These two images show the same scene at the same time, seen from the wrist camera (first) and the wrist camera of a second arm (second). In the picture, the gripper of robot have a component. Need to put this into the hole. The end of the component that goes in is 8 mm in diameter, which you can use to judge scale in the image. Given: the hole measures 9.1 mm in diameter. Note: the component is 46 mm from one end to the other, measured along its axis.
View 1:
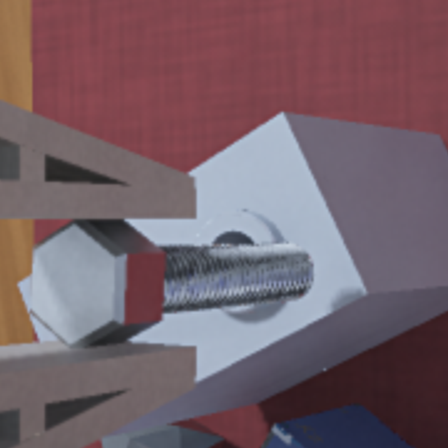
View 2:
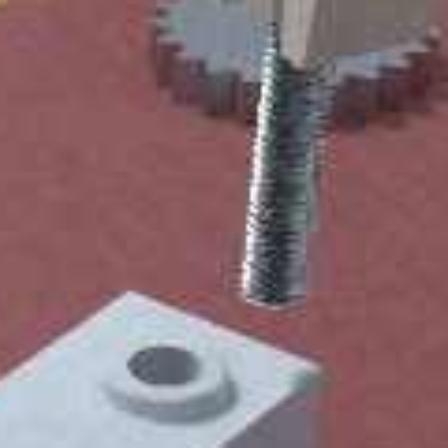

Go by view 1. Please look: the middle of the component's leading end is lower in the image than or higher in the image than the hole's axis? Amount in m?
0.0018 m lower
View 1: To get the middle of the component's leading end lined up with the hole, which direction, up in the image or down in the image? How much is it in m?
0.0018 m up
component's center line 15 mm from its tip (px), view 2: (285, 182)
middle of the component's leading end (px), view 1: (289, 272)
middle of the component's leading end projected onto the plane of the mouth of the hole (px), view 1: (315, 270)
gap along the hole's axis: 0.0075 m
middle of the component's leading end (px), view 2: (272, 293)
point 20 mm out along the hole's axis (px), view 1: (152, 266)
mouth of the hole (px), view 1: (233, 262)
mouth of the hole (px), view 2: (165, 366)
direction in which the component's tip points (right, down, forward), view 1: [0.62, 0.00, 0.78]
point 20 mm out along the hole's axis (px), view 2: (177, 221)
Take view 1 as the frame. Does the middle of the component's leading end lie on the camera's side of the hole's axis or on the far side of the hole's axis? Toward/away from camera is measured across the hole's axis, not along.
camera's side
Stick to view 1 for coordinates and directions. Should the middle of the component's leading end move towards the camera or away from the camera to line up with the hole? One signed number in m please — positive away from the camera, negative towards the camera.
0.0131
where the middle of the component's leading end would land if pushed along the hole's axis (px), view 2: (266, 345)
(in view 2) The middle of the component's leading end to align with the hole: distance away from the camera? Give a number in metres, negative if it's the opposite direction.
-0.0062
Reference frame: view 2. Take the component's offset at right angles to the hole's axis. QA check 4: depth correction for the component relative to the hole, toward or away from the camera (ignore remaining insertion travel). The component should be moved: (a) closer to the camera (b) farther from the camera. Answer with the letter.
a
